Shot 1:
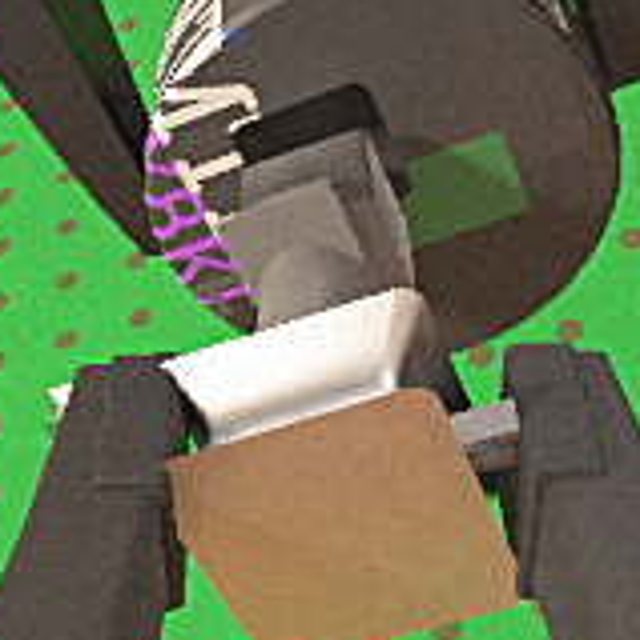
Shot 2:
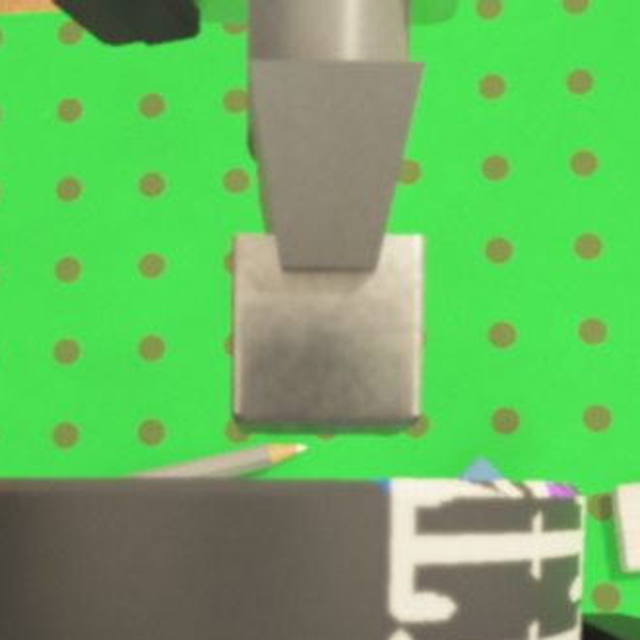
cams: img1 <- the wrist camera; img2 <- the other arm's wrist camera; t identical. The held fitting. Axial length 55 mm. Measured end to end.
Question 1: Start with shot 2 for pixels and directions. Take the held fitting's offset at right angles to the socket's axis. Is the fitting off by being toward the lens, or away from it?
Away from the lens, 2.0 mm.

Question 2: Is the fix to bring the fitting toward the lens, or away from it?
Toward the lens, 2.0 mm.

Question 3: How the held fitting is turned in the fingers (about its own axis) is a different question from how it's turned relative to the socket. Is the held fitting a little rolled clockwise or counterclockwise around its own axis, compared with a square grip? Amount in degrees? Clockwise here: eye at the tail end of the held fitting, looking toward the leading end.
20.8 deg counterclockwise

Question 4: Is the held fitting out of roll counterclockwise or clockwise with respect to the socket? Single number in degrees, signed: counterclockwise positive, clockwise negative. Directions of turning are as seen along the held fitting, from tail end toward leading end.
-1.3
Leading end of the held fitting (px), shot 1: (325, 196)
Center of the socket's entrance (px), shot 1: (323, 162)
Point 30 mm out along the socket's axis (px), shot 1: (331, 312)
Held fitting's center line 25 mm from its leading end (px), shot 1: (332, 325)
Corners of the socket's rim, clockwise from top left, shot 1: (225, 130), (364, 77), (417, 193), (285, 240)
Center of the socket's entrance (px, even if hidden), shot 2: (315, 482)
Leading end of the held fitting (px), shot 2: (321, 430)
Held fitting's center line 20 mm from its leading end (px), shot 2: (325, 203)
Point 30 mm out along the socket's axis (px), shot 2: (320, 133)
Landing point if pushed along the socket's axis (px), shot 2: (321, 482)
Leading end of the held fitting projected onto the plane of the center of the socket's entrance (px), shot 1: (324, 176)

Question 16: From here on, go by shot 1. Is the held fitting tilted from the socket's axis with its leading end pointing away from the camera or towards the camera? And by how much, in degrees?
0.1 deg towards
